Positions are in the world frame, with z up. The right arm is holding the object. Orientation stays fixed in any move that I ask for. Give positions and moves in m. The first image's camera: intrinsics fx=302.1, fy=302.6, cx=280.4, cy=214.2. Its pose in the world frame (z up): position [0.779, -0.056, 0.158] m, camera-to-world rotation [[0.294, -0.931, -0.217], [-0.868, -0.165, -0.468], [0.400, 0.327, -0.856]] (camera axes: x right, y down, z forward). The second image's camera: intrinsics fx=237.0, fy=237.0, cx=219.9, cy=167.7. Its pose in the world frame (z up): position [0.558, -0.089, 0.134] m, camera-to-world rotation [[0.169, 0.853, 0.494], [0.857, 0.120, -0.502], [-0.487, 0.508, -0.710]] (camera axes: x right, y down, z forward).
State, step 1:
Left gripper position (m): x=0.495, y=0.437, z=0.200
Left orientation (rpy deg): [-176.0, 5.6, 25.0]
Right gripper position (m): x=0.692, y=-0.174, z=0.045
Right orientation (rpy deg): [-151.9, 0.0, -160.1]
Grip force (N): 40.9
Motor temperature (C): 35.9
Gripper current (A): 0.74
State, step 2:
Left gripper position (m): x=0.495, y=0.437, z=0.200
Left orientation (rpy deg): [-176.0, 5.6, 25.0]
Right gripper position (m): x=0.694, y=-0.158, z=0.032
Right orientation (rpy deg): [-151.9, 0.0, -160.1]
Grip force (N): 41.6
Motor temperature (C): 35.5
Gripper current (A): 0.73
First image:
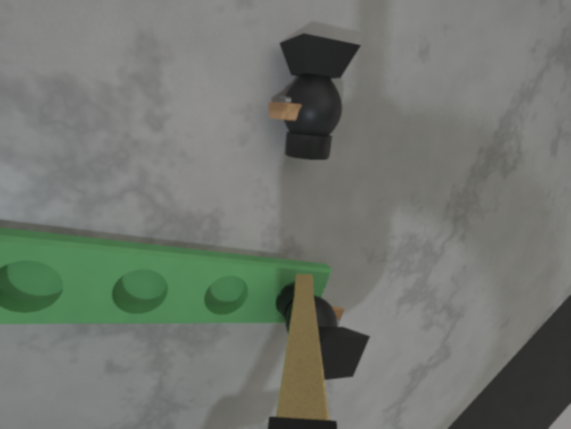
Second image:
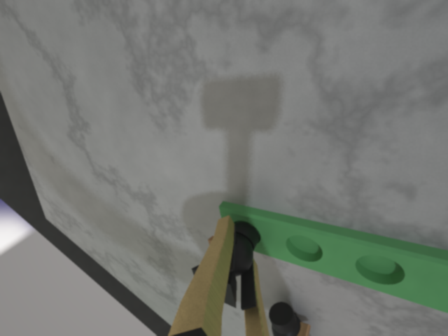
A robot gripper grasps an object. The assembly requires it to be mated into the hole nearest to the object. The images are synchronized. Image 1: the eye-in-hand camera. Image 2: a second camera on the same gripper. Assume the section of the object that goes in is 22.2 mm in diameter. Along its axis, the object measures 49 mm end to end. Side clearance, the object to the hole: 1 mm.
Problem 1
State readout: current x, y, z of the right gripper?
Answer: x=0.694, y=-0.158, z=0.032
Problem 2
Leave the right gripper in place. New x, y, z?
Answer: x=0.694, y=-0.158, z=0.032
